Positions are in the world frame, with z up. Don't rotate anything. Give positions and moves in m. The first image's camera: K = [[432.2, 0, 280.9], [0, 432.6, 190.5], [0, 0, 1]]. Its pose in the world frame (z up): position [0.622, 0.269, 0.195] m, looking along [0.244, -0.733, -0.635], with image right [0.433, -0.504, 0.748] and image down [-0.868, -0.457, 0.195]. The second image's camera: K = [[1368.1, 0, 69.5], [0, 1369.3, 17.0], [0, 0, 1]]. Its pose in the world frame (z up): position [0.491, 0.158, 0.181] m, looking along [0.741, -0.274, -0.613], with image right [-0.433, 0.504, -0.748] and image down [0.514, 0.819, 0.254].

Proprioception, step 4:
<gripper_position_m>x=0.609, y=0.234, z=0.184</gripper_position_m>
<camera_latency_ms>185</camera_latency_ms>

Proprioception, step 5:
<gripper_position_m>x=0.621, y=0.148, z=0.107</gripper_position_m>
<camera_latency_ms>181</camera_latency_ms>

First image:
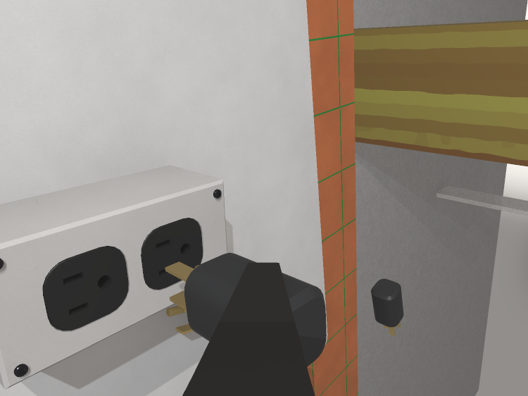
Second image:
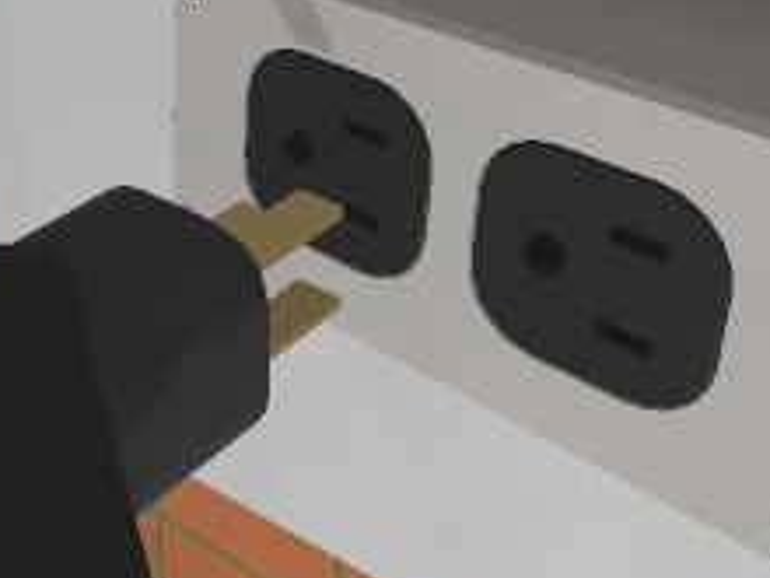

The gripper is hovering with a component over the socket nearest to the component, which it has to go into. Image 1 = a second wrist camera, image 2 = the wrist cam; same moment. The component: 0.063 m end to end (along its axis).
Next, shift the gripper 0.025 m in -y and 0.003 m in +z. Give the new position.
x=0.621, y=0.123, z=0.110

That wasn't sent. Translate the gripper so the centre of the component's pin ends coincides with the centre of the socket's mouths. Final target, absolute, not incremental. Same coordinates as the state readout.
x=0.627, y=0.142, z=0.088
